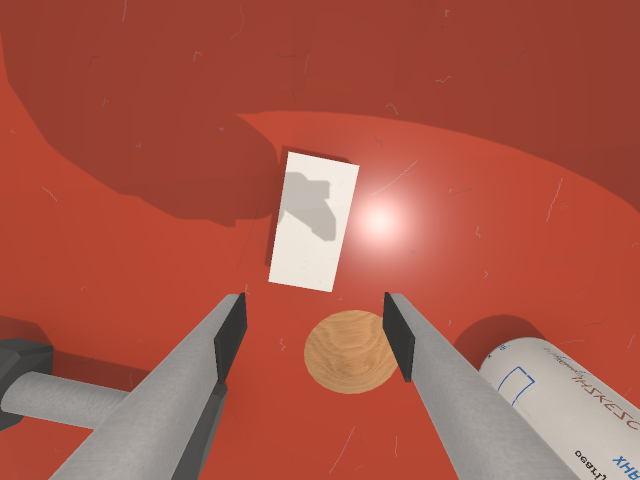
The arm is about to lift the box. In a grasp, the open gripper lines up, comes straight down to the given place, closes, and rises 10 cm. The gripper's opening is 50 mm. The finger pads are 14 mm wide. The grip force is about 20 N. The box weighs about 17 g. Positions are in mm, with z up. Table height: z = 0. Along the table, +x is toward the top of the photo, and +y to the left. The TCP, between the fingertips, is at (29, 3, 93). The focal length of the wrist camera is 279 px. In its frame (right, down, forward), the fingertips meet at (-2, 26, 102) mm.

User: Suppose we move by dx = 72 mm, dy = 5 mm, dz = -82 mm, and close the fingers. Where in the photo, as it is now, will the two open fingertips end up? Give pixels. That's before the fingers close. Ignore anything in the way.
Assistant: (262, 128) and (348, 128)

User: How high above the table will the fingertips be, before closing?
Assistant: 11 mm

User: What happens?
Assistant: The fingers miss it, and close on air.

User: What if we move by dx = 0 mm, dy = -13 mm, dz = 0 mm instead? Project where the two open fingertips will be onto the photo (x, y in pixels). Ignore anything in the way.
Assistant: (282, 309) and (418, 309)

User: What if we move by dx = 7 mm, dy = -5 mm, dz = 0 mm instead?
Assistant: (259, 292) and (398, 292)

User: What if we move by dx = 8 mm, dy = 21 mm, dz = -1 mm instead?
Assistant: (185, 288) and (324, 287)

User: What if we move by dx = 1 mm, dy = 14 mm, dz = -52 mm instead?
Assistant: (243, 260) and (335, 260)

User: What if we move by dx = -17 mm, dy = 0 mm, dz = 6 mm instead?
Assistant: (245, 360) and (384, 359)

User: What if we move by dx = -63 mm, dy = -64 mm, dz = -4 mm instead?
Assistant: (405, 433) and (517, 431)

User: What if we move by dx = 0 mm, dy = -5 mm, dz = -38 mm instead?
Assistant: (274, 271) and (375, 271)

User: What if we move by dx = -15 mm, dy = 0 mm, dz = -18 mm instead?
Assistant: (258, 319) and (371, 319)
